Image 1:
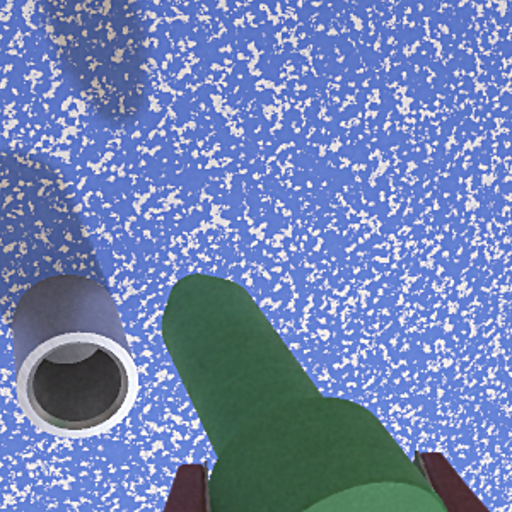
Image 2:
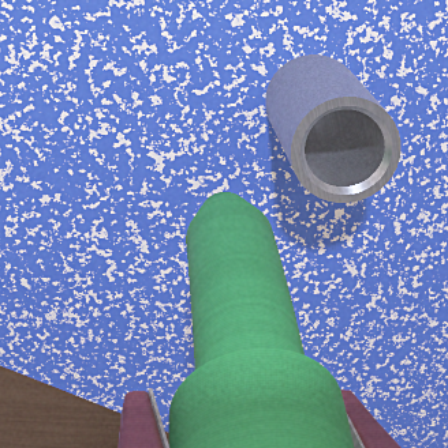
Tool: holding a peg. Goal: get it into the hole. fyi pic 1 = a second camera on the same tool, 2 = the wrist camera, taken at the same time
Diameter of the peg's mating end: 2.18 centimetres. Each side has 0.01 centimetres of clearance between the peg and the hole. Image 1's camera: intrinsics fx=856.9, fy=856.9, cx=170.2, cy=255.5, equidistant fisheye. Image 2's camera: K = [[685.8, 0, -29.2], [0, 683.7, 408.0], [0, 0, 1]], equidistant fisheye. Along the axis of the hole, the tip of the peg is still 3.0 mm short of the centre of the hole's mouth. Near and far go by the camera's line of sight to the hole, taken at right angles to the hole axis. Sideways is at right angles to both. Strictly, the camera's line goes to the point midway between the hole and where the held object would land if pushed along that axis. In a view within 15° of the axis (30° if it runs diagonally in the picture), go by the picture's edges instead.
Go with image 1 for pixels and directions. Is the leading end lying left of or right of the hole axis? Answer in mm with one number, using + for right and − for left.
33

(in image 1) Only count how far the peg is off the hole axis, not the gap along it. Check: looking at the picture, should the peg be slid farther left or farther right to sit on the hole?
Farther left

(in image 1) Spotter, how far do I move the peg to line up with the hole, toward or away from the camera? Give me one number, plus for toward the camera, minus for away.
-15 mm

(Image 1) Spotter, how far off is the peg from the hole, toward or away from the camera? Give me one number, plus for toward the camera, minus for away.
+15 mm
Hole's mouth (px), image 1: (77, 387)
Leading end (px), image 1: (194, 298)
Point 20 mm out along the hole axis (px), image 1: (86, 432)
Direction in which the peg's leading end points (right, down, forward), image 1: [-0.22, -0.37, 0.90]
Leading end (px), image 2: (224, 213)
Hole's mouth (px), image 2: (346, 151)
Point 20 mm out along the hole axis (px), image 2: (369, 188)
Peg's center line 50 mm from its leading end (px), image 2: (246, 335)
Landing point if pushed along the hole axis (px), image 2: (223, 207)
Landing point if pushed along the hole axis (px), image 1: (192, 293)

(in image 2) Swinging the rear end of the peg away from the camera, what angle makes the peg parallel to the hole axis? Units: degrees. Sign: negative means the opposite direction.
1

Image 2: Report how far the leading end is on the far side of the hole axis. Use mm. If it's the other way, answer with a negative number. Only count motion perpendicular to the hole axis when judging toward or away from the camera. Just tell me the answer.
2

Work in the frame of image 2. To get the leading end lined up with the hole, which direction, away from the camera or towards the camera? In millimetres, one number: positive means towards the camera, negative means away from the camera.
2
